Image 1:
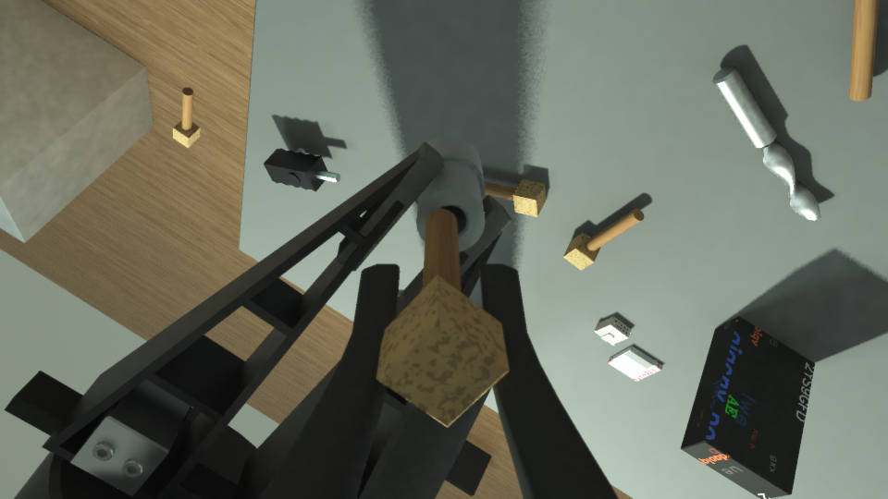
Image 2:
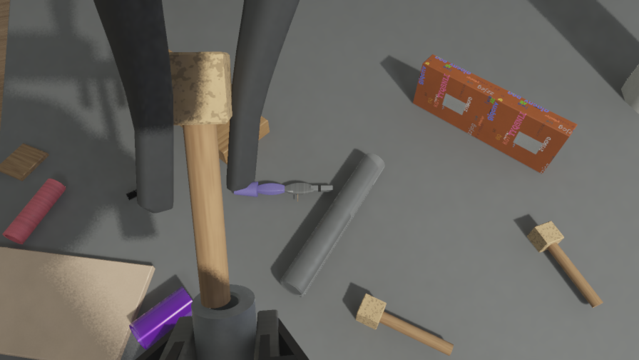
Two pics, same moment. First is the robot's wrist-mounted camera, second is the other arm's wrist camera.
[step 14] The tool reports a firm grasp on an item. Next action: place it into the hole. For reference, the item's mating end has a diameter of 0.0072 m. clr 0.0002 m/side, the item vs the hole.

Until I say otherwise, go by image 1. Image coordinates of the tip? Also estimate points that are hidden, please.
[441, 223]
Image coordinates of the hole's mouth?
[450, 221]
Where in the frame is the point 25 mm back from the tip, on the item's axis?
[441, 272]
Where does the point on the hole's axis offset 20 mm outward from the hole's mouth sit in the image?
[452, 259]
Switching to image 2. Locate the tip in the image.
[215, 300]
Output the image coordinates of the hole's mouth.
[223, 300]
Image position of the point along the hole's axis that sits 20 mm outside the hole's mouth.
[217, 227]
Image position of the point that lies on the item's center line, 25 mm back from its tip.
[207, 205]
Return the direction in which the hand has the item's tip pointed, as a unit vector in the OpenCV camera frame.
[0.01, 0.96, 0.28]
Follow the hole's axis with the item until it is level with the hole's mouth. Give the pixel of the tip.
[216, 303]
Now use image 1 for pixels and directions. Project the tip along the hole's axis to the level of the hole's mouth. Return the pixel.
[441, 221]
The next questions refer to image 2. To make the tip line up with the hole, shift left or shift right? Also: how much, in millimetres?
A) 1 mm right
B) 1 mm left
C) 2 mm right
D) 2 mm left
C
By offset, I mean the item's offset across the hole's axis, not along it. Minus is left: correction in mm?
2 mm
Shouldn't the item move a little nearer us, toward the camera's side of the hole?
No
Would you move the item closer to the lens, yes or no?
No
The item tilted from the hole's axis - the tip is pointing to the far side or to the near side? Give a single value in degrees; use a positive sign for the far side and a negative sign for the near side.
0
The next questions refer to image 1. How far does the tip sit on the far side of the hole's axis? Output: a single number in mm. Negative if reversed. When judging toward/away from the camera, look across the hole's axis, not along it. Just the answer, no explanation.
0
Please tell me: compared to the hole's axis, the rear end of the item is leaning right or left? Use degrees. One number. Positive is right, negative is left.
0
